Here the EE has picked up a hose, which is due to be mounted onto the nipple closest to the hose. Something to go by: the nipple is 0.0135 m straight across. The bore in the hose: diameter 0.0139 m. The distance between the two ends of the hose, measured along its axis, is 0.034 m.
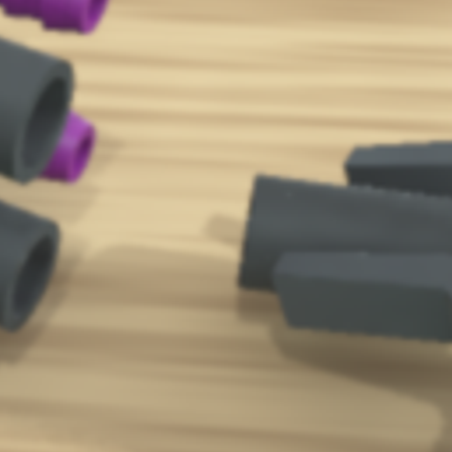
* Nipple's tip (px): (82, 154)
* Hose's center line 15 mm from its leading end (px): (339, 244)
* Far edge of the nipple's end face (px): (90, 158)
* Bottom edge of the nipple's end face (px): (70, 184)
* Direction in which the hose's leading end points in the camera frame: [-0.98, -0.16, 0.15]
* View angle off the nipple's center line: 72°
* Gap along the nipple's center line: 31 mm
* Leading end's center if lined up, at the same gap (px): (251, 218)
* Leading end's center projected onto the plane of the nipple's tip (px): (75, 167)
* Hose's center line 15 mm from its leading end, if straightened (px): (332, 263)
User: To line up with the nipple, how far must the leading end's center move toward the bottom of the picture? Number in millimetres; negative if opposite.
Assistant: -2
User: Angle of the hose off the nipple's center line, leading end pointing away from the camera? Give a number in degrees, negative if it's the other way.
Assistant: -14
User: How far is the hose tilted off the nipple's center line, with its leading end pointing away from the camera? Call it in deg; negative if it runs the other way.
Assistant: -14
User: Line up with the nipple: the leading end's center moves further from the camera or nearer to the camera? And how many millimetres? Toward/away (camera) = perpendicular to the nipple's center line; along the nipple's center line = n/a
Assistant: 1 mm further
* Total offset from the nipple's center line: 2 mm
